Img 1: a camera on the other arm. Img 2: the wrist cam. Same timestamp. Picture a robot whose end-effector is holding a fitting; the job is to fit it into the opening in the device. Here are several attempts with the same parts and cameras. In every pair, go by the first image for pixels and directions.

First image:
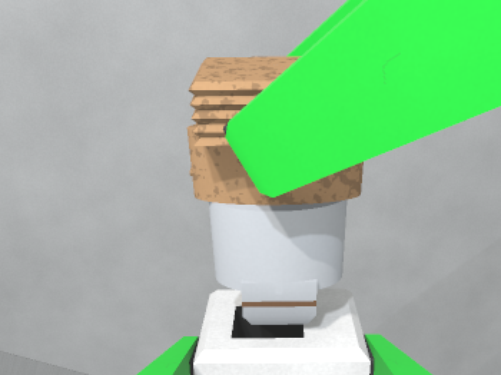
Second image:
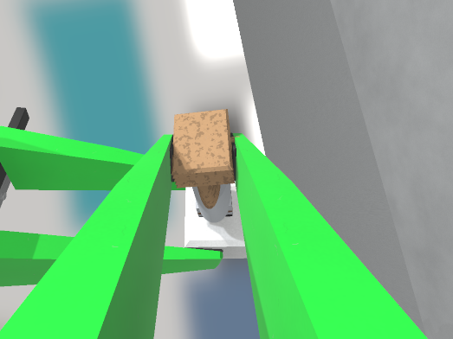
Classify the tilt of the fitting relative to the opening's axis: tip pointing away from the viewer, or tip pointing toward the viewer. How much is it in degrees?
Away, 7°

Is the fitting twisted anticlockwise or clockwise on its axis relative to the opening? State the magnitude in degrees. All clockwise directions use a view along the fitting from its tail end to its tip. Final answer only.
0°

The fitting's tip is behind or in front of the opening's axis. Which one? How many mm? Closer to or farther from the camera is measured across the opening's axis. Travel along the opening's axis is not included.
Behind, 0.2 mm

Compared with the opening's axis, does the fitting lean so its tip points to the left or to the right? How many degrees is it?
0°

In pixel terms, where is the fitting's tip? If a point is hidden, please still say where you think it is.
(279, 309)

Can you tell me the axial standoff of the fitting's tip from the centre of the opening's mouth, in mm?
3.2 mm

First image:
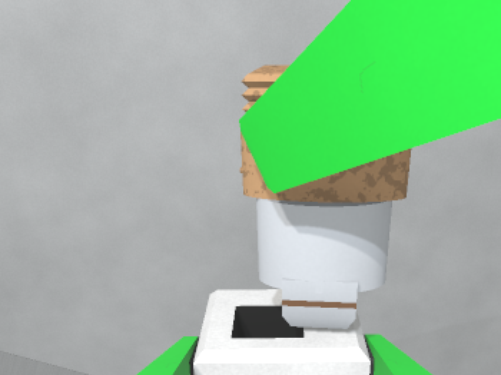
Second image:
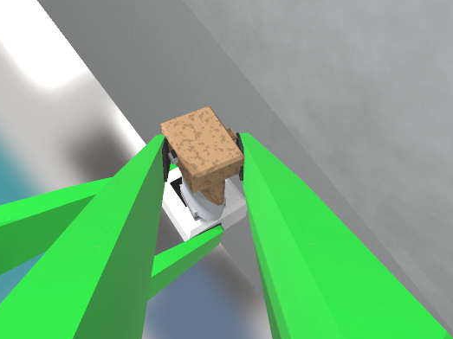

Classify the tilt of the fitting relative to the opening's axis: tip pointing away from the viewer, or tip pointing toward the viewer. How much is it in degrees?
0°

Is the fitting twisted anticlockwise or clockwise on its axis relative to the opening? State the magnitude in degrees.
Clockwise, 7°

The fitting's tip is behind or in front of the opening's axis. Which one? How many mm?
In front, 0.5 mm

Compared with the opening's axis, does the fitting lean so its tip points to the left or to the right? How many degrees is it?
0°

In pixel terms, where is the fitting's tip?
(320, 314)

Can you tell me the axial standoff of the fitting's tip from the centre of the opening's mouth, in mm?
2.0 mm

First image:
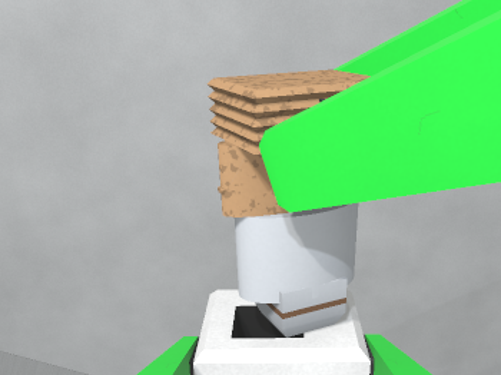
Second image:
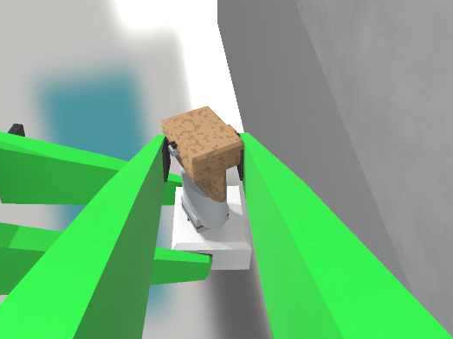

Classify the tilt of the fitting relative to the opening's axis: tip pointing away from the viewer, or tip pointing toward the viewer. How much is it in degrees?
Away, 1°

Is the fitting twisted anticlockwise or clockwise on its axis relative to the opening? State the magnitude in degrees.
Anticlockwise, 26°

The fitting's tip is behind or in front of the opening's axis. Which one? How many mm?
Behind, 0.1 mm

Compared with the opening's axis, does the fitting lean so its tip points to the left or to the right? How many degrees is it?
0°

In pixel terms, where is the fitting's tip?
(297, 319)

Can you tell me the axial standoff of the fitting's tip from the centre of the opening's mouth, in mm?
0.4 mm
